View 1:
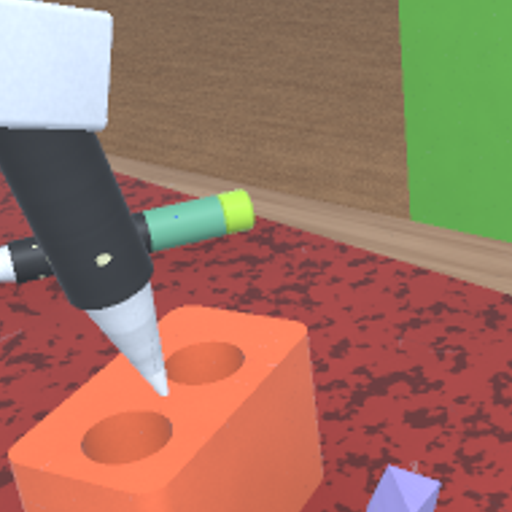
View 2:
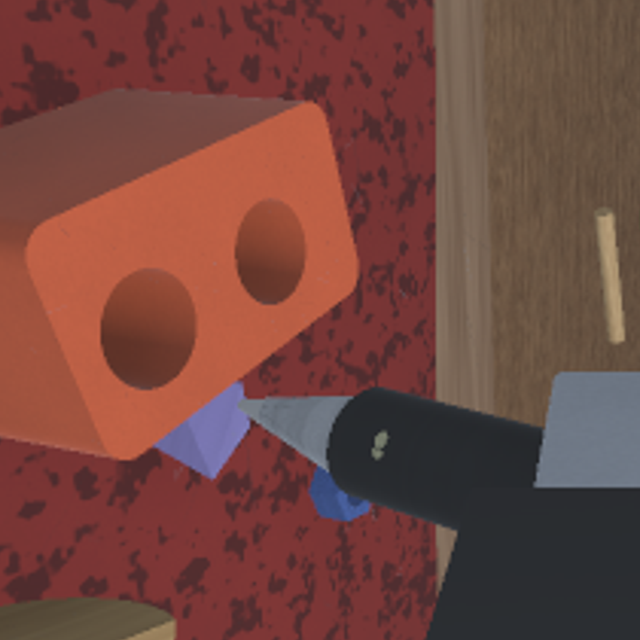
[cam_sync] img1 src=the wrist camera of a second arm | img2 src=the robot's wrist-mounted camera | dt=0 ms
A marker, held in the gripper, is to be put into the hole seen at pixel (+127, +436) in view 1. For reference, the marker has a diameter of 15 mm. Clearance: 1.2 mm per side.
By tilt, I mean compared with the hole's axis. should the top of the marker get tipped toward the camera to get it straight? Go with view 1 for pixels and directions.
no
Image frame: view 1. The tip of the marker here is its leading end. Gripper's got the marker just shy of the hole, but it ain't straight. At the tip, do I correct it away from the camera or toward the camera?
Toward
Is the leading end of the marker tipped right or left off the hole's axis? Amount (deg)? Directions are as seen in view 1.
11° right
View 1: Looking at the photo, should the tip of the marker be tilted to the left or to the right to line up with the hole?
To the left.
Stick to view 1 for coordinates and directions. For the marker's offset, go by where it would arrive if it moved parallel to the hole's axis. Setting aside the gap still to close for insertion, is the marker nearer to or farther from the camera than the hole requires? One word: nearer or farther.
nearer
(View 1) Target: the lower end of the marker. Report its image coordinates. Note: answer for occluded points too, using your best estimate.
(164, 393)
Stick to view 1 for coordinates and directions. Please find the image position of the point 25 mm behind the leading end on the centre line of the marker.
(113, 286)
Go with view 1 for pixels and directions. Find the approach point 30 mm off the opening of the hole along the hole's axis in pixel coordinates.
(96, 296)
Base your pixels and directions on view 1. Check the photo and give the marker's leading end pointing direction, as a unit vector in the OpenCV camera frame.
[0.24, 0.77, 0.60]
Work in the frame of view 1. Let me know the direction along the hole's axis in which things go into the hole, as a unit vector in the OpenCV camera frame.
[0.09, 0.88, 0.46]
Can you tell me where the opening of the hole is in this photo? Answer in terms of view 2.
(151, 329)
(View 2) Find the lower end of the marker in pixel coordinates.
(241, 404)
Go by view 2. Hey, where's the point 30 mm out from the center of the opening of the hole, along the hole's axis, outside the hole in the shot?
(334, 356)
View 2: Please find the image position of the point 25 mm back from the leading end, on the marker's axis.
(365, 440)
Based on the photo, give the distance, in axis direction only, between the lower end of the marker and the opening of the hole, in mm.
12
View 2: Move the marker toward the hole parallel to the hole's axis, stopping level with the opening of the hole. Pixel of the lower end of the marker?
(175, 393)
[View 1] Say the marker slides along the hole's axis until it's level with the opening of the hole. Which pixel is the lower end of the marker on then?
(174, 447)
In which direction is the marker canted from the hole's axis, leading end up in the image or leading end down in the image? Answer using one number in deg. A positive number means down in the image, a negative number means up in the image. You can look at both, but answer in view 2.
-4
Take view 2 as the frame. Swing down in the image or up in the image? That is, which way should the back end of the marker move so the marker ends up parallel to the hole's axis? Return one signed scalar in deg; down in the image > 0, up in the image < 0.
-4
